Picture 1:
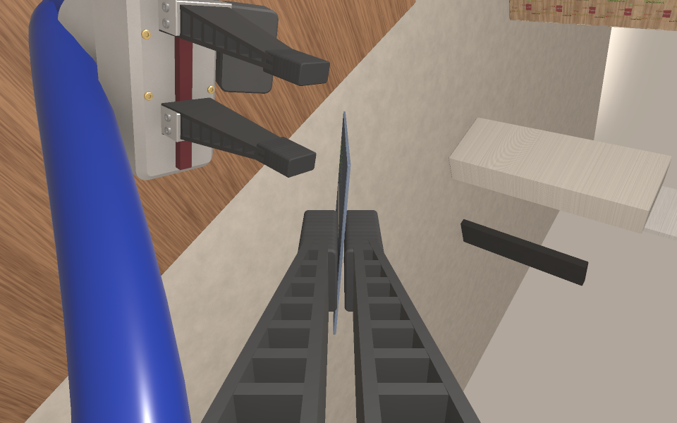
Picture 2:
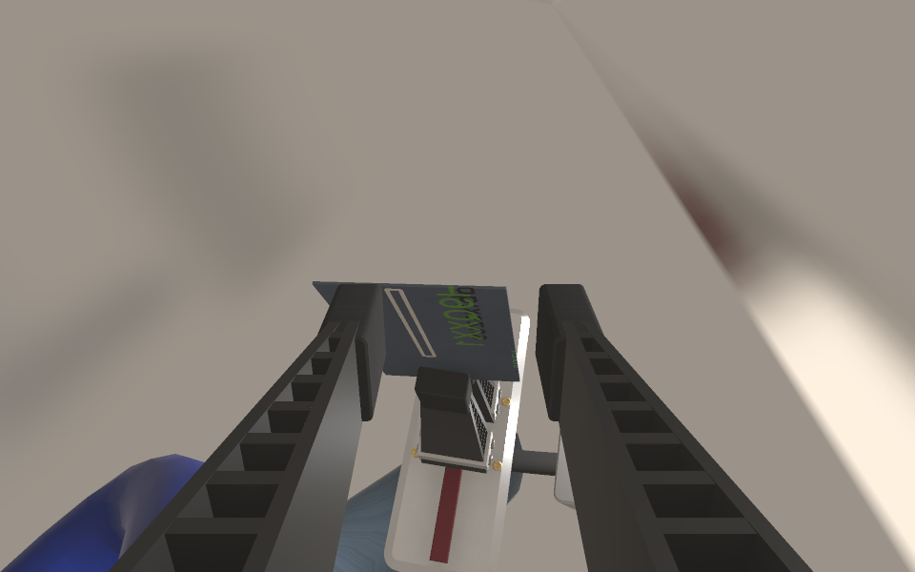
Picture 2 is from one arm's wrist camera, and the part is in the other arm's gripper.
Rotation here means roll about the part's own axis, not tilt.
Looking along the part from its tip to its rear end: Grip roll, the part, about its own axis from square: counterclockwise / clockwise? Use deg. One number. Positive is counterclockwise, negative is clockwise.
+4
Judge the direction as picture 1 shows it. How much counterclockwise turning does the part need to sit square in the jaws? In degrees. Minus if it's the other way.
+4
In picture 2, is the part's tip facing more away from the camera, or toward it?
toward
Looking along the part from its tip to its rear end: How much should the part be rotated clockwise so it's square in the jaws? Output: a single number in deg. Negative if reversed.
+4
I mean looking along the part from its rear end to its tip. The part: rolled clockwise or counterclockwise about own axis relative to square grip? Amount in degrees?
4° clockwise
